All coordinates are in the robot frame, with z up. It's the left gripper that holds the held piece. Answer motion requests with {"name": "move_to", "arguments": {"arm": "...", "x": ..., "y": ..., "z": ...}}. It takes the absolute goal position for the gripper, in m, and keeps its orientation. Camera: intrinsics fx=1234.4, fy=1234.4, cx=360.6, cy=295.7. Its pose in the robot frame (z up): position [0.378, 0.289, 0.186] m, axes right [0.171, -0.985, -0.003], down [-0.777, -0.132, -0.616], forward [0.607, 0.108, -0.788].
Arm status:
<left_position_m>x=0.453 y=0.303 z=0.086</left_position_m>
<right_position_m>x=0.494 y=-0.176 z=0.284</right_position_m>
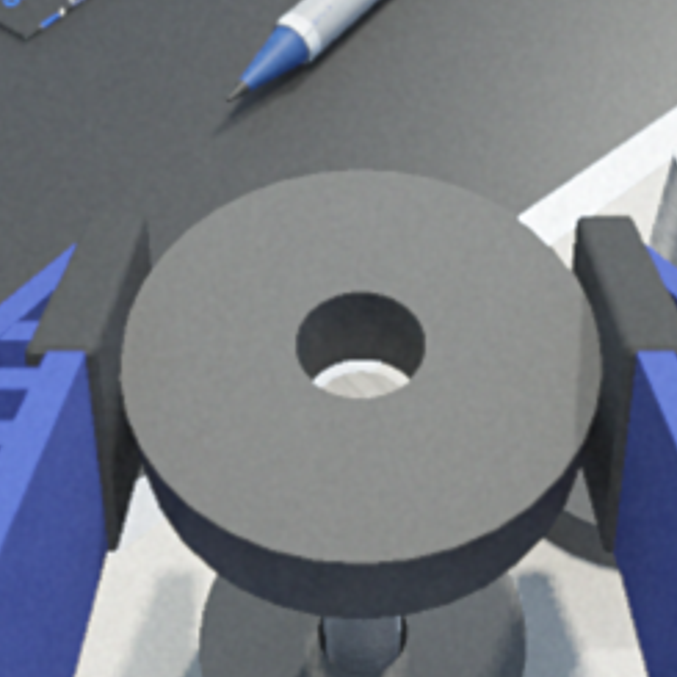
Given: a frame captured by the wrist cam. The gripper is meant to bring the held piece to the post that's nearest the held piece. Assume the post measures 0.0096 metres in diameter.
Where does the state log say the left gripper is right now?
x=0.453 y=0.303 z=0.086

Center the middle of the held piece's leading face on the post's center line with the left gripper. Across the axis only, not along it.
{"name": "move_to", "arguments": {"arm": "left", "x": 0.453, "y": 0.303, "z": 0.086}}
